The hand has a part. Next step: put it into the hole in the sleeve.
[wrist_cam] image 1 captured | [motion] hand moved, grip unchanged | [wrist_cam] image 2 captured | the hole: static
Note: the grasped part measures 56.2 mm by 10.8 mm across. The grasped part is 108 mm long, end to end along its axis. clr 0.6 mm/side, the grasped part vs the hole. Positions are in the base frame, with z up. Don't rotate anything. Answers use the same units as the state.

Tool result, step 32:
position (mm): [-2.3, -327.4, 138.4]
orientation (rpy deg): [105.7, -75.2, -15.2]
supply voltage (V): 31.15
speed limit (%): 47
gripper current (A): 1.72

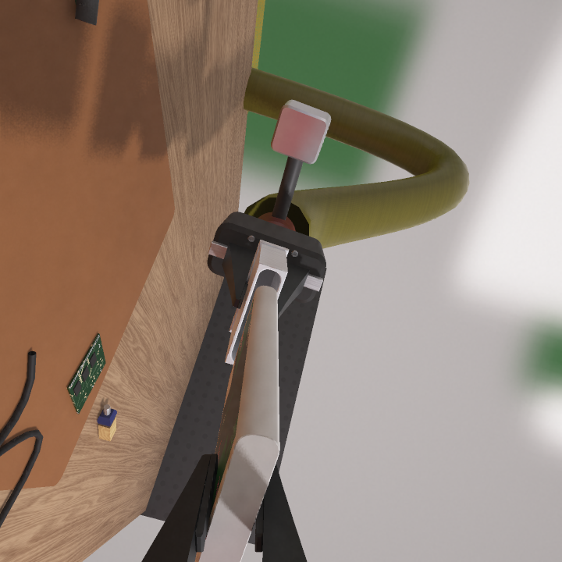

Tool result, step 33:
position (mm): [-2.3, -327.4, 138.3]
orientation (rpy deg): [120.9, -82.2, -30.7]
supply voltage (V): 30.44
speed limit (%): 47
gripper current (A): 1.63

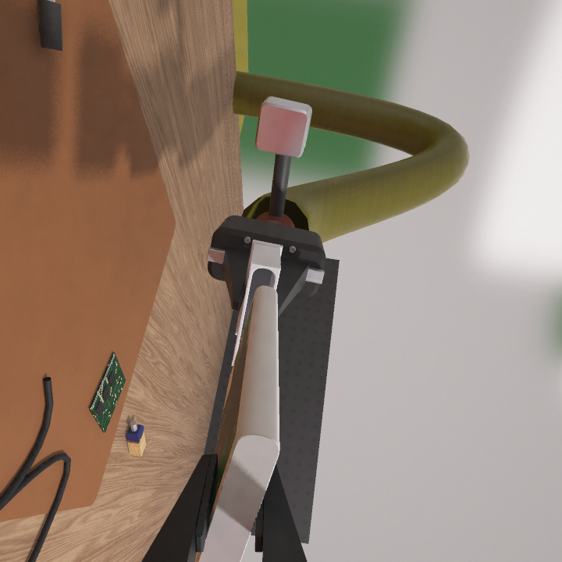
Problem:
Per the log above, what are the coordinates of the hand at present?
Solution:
[-2.3, -327.4, 138.3]

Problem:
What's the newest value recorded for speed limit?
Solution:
47%
